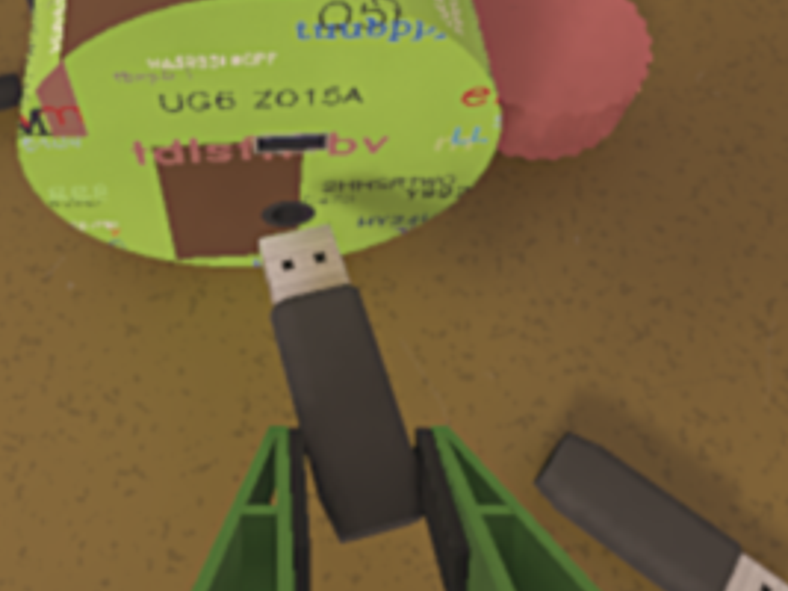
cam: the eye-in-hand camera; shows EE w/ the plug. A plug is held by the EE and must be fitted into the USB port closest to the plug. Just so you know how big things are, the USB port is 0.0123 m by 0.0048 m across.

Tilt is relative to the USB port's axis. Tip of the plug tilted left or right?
Left

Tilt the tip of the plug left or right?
Right

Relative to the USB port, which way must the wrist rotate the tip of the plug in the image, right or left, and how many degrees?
Right, 11 degrees

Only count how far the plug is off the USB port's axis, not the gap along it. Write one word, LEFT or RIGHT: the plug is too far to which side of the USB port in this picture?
LEFT

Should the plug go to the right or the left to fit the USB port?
It should go to the right.

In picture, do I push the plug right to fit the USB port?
Yes
